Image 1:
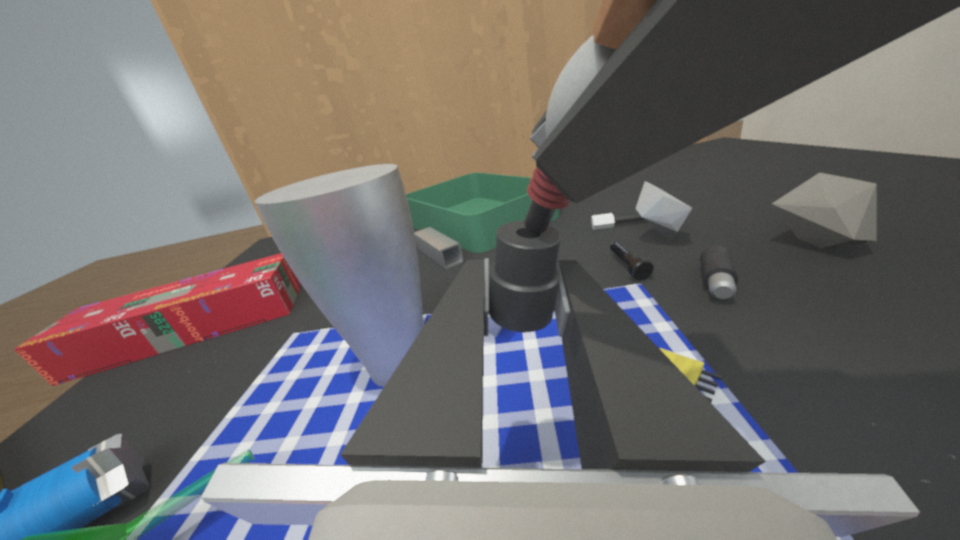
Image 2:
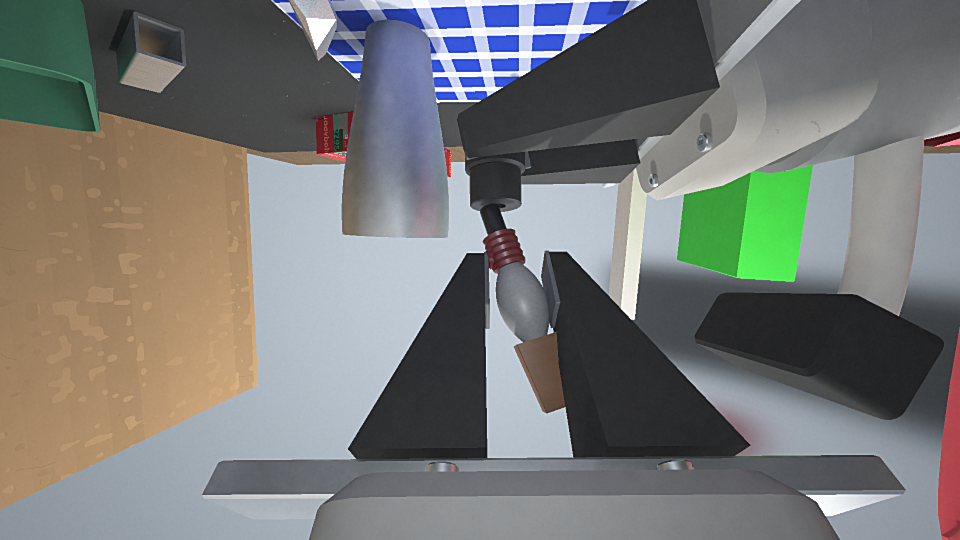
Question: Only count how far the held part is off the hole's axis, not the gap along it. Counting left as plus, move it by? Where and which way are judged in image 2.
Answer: -2.3 mm
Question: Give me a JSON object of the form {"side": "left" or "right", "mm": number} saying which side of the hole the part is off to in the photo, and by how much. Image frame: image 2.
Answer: {"side": "left", "mm": 2.3}
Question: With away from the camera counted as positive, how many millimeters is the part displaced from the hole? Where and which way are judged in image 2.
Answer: -1.9 mm
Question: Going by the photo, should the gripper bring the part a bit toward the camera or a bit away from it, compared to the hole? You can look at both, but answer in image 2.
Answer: A bit away from the camera, 1.9 mm.
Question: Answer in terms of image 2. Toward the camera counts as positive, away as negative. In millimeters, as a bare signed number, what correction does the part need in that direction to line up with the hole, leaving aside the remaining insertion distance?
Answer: -1.9
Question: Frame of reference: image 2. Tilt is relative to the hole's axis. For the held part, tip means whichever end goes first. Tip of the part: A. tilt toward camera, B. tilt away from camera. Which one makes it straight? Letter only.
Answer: A
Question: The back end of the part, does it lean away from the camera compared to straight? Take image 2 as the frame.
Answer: No
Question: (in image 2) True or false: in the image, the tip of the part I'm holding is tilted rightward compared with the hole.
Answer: False
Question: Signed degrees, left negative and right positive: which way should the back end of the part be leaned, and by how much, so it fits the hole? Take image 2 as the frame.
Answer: -17°
